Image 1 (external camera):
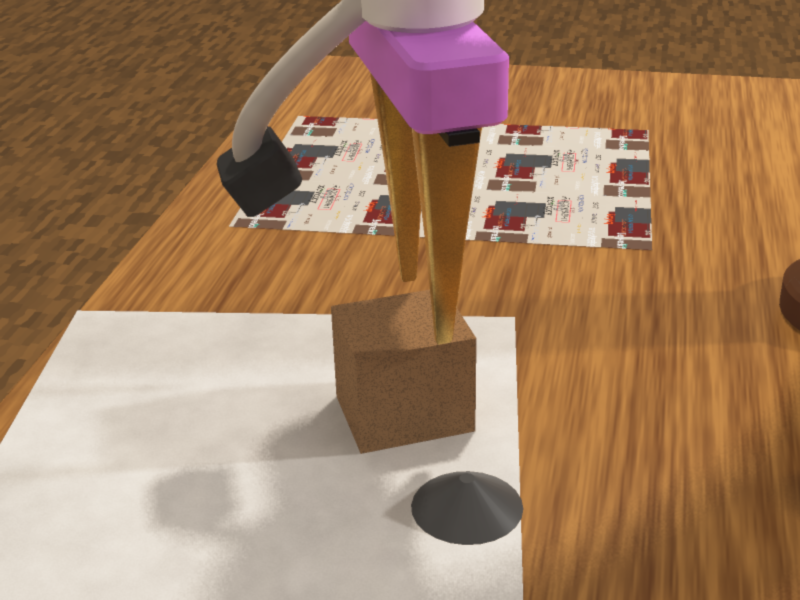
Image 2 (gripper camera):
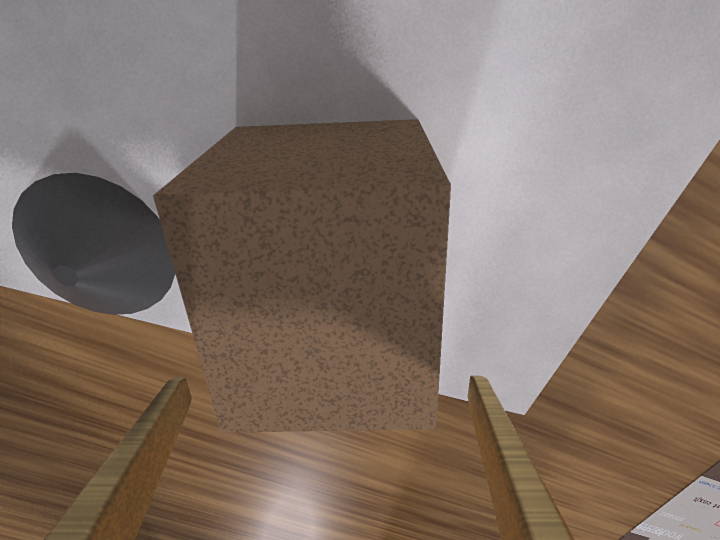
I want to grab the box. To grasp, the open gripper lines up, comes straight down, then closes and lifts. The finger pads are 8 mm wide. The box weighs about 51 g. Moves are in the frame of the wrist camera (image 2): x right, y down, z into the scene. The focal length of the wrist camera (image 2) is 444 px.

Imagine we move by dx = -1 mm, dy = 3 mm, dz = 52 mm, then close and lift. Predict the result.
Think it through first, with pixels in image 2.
Open fingertips: [243, 357] and [427, 355]
Their height above the table: 19 mm
Way in: clear.
Between the pads: nothing. They close 5 mm to the side of it.
Answer: The fingers miss it, and close on air.

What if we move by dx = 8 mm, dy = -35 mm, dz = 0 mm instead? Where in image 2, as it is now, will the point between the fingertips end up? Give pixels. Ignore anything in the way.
[365, 231]

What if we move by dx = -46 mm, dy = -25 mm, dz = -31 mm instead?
[21, 277]

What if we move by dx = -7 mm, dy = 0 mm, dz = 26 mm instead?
[309, 363]
